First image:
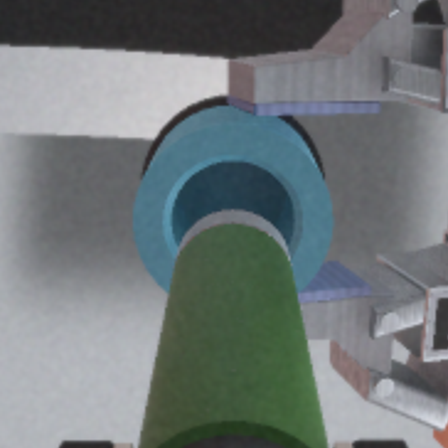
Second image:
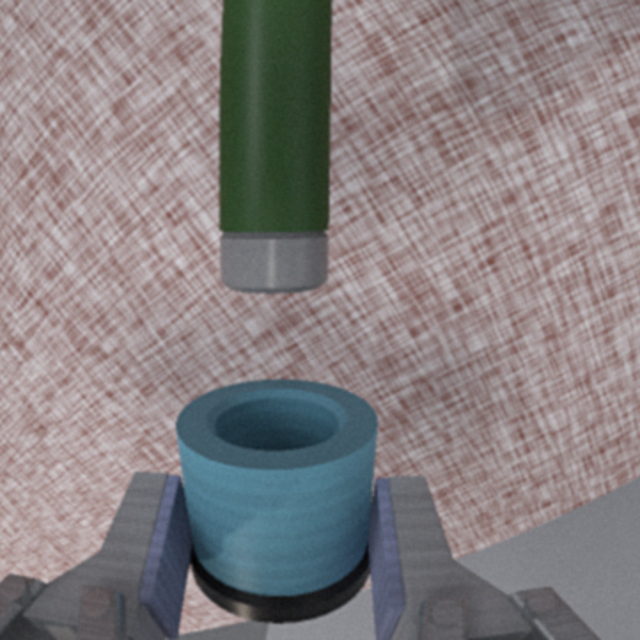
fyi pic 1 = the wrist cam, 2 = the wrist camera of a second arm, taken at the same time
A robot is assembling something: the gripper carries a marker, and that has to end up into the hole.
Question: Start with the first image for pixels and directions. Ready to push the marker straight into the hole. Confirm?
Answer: Yes. It's lined up and straight, so push it straight in.
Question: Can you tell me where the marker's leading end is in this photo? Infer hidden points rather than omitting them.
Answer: [232, 263]
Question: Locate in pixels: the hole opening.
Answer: [233, 223]
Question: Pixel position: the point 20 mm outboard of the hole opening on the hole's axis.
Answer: [232, 257]
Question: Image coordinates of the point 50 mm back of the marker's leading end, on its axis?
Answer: [233, 421]
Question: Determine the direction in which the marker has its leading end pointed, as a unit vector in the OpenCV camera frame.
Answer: [-0.03, -0.41, 0.91]
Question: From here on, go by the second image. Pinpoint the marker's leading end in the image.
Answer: [274, 285]
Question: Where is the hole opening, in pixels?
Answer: [276, 415]
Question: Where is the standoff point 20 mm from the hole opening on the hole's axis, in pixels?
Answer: [274, 303]
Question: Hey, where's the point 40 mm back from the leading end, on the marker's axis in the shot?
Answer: [276, 41]
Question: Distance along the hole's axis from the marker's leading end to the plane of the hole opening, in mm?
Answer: 23.1 mm
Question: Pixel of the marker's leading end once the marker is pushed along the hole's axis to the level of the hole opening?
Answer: [276, 415]
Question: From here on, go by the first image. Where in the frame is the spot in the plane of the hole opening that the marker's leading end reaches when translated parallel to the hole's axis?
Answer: [233, 223]
